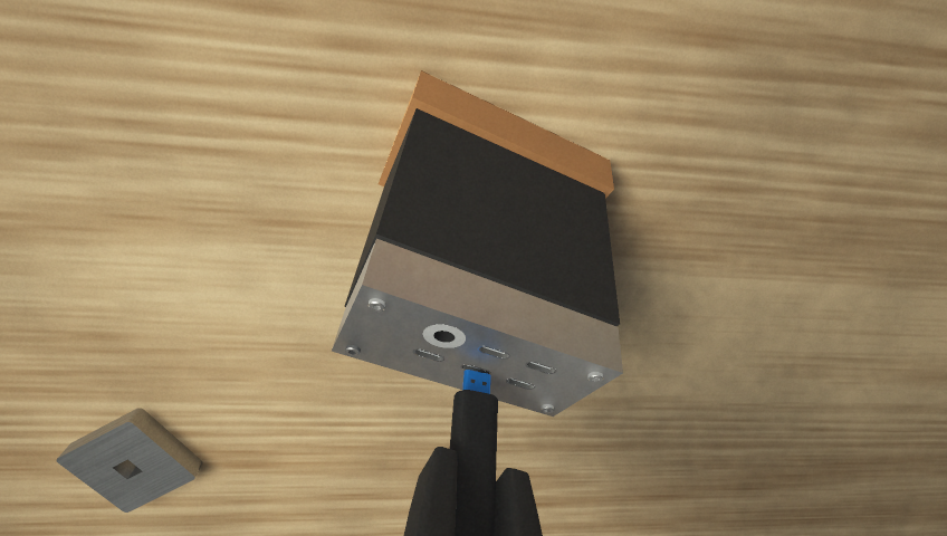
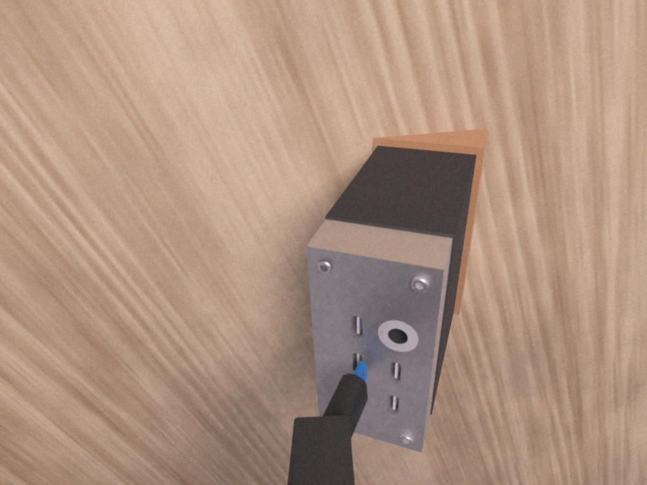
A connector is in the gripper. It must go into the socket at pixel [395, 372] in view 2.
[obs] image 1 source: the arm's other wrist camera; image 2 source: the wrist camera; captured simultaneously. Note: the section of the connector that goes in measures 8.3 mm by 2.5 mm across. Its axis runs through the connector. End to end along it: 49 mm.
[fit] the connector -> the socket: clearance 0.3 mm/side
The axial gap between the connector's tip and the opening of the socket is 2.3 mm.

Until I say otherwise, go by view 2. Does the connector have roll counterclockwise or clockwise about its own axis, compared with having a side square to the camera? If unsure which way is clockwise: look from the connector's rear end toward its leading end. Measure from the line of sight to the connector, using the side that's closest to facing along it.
Counterclockwise

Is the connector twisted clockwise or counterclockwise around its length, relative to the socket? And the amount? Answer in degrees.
Counterclockwise, 1.9 deg

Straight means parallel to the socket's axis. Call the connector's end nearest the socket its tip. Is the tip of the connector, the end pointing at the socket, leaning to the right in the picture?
Yes

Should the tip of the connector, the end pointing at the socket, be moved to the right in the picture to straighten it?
No

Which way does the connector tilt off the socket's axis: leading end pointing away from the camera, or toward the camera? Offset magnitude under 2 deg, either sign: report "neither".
Toward

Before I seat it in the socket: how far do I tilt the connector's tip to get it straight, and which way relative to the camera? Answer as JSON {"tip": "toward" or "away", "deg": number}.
{"tip": "away", "deg": 4.9}

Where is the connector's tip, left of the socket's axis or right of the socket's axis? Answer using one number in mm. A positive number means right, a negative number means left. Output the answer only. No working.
-9

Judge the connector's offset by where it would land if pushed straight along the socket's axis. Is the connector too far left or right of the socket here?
left
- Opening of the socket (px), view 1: (494, 352)
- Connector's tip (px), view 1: (477, 372)
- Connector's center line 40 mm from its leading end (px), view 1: (468, 527)
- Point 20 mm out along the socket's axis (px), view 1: (488, 421)
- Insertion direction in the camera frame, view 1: [0.10, -0.76, 0.64]
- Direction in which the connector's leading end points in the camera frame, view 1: [0.06, -0.82, 0.57]
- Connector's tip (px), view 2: (363, 369)
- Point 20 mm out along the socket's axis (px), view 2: (378, 426)
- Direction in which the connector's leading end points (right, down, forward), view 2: [0.41, -0.57, 0.71]
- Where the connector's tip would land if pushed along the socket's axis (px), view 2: (365, 364)
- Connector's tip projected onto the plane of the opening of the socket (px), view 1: (478, 365)

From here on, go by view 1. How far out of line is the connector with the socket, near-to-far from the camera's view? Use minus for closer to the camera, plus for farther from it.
+9 mm

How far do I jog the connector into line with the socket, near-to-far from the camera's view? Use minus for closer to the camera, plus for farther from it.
-9 mm
